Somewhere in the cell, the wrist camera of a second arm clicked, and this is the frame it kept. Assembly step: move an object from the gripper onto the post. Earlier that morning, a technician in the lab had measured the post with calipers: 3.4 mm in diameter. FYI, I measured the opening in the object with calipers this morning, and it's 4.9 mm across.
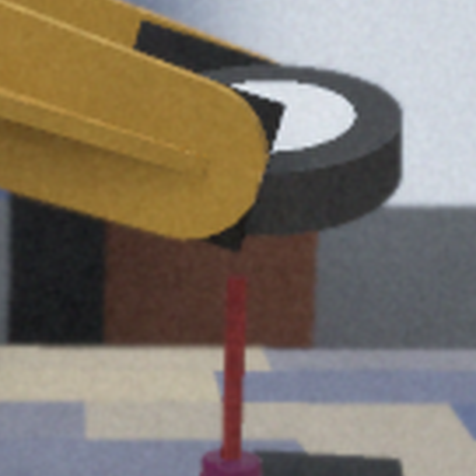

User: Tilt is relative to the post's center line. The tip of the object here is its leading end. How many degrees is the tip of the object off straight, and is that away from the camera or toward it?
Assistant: 16.5°, away from the camera
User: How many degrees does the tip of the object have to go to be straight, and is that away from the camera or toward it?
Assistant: 16.5°, toward the camera
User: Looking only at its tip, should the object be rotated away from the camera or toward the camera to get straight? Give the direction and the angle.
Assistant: Toward the camera, 16.5°
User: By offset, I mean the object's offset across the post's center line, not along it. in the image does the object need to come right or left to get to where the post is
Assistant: left
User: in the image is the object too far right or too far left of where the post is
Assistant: too far right
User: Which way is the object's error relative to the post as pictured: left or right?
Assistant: Right
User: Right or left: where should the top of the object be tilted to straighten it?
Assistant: right
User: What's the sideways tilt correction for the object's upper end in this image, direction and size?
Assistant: Right, 3.2°
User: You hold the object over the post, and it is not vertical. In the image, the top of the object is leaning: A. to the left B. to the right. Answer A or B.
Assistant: A
